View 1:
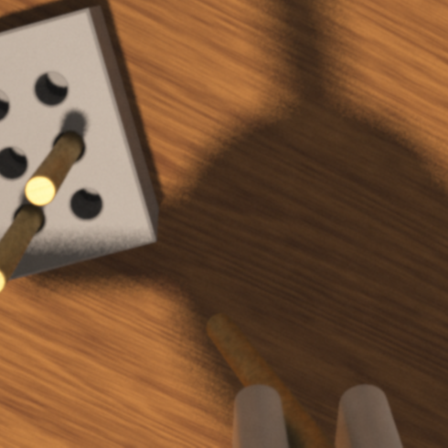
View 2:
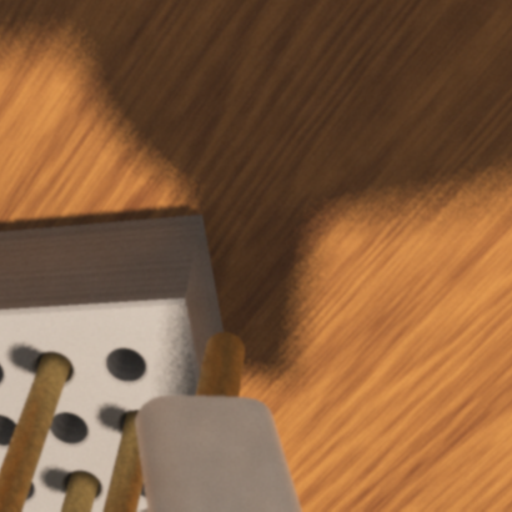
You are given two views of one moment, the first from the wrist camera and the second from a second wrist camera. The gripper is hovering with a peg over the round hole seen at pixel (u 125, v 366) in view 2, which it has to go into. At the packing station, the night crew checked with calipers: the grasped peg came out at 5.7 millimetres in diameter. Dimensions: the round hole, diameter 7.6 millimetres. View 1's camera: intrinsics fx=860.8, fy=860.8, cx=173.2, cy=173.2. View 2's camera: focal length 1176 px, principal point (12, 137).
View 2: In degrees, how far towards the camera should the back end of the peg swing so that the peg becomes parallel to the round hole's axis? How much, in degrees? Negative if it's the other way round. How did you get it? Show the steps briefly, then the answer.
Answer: If it were straight, the peg would be seen about 35° from end-on
It's seen about 22° from end-on
Its back end leans 35 - 22 = 13° closer to the camera, so its tip points farther from the camera
So: -13
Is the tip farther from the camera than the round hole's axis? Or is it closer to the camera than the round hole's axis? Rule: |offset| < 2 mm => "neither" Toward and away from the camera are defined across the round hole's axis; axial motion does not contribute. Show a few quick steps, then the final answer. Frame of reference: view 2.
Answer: View 2: tip at (225, 349), round hole at (125, 366)
View 1: tip at (219, 326), round hole at (86, 204)
Let g be the gap along the axis, d the offset away from view 2's camera, and s the offset to the right in view 2
s ≈ 15.3 mm
In view 2 it looks -6.4 mm out along the axis: 0.6 g + 0.8 d - 0.05 s = -6.4
In view 1 it looks 34.1 mm across the axis (right is positive): -0.95 d + 0.32 s = 34.1
Solving: g = 31.6 mm, d = -30.7 mm
So: Closer
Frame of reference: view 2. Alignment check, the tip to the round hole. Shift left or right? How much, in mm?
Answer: 15.3 mm left
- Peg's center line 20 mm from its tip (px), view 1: (250, 366)
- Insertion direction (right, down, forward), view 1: [0.00, -0.21, 0.98]
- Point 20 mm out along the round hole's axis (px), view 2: (107, 434)
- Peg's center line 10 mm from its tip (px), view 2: (220, 376)
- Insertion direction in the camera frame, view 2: [0.24, -0.41, 0.88]
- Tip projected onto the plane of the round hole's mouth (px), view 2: (240, 243)
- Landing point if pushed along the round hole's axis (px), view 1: (212, 275)
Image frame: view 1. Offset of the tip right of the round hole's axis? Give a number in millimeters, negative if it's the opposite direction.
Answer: 31.3
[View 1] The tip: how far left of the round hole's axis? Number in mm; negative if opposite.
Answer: -31.3
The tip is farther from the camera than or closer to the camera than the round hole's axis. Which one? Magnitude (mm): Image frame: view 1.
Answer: 14.5 mm farther
